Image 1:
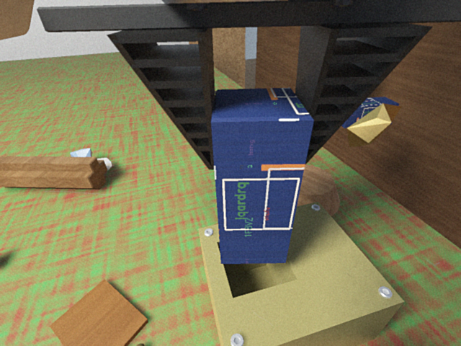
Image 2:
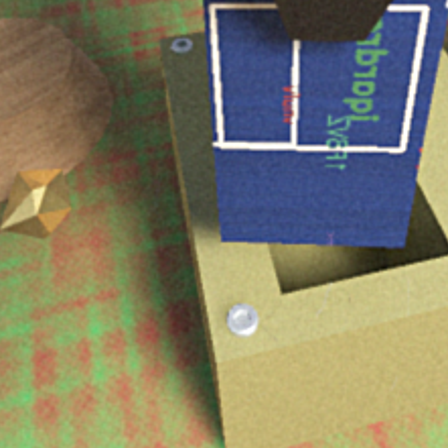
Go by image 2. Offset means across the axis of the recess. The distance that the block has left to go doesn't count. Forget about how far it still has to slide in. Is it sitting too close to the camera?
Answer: Yes
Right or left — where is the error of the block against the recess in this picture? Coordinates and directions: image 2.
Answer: Left
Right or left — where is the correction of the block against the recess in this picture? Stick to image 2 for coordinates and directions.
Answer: Right
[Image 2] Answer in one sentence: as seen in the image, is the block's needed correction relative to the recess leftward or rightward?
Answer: Its needed correction is rightward.
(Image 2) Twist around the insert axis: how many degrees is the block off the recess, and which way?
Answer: 15°, clockwise
